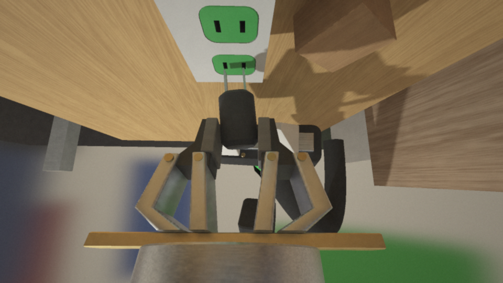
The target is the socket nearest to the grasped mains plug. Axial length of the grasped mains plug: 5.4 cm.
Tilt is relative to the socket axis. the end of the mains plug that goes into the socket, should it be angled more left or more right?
right
